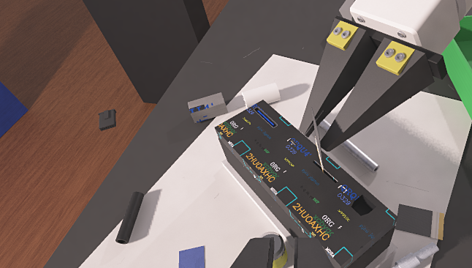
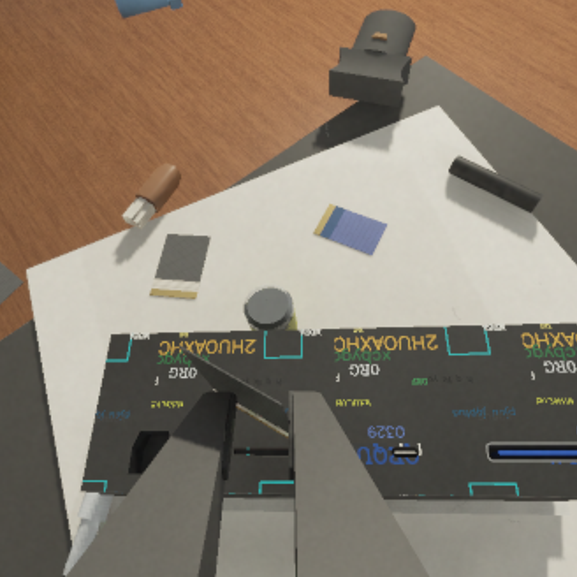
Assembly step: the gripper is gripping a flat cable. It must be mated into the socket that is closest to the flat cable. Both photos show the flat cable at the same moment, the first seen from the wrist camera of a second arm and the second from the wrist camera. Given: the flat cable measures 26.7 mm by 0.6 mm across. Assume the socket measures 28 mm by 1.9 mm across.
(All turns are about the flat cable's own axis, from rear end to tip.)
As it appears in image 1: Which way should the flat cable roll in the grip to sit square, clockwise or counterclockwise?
Counterclockwise
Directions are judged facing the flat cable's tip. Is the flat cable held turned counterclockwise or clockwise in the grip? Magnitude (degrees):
Counterclockwise, 31°
